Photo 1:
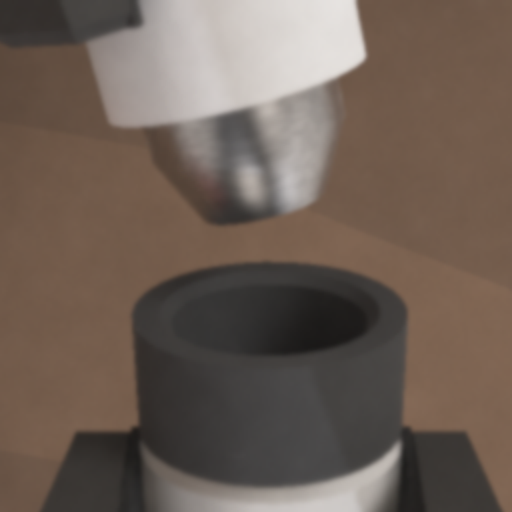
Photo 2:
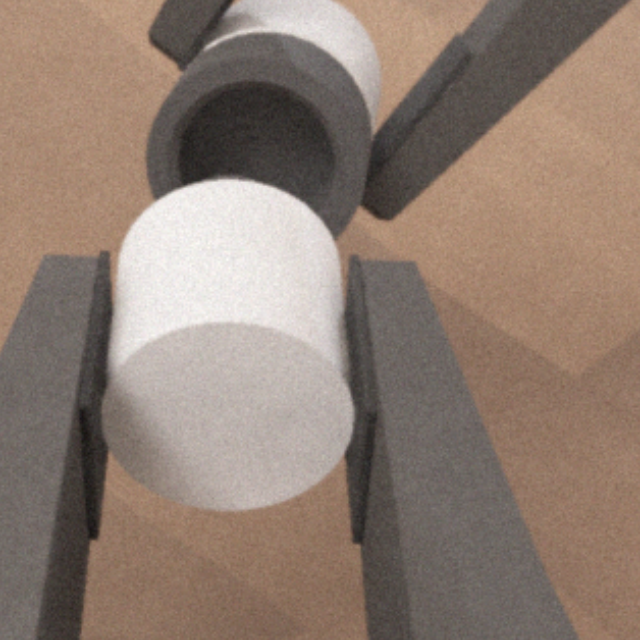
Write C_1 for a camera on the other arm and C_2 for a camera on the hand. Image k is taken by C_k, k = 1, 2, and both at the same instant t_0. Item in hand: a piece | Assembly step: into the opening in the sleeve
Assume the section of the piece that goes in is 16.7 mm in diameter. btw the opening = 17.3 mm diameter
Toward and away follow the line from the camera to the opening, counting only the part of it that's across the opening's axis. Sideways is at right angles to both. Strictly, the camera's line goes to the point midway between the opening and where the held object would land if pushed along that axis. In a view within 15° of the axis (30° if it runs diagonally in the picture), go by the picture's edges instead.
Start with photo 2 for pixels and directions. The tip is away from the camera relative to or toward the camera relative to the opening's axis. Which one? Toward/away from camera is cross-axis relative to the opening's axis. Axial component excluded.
Away
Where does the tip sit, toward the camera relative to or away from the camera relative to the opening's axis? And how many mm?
3.0 mm away
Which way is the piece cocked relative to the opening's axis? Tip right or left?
Left
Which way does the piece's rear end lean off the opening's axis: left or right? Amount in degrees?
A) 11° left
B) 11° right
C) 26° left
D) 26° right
B
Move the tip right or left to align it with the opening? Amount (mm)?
0.4 mm right
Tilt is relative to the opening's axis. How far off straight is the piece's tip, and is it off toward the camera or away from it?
8°, toward the camera
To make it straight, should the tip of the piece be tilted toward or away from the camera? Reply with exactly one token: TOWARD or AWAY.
AWAY
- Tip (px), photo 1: (263, 203)
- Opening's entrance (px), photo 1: (269, 310)
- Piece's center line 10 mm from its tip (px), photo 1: (235, 85)
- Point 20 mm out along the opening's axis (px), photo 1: (268, 73)
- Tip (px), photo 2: (229, 220)
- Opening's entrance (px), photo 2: (254, 168)
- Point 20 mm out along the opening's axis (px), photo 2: (226, 239)
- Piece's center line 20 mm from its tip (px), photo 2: (228, 338)
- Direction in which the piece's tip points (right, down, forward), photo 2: [0.01, -0.64, 0.77]
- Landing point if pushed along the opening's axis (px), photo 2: (241, 190)
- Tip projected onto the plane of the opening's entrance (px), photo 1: (264, 297)
